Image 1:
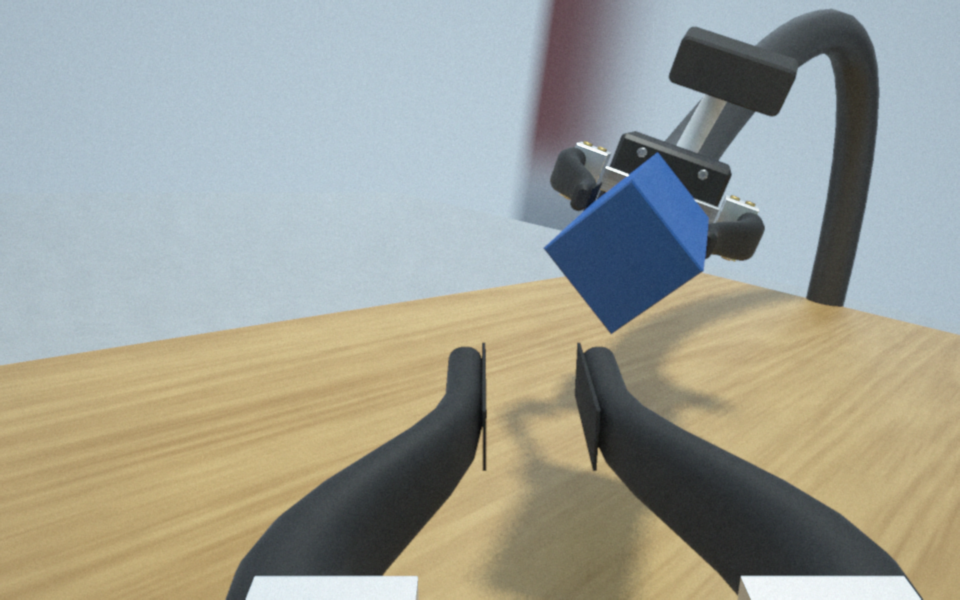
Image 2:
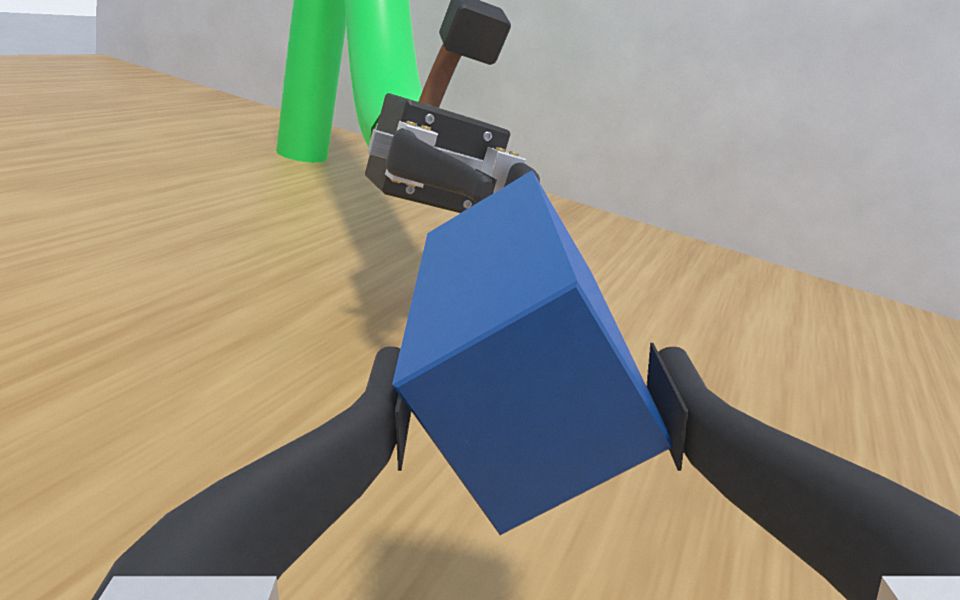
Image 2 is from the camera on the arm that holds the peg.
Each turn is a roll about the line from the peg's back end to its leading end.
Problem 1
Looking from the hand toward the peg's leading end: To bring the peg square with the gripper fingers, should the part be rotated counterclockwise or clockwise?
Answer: Clockwise
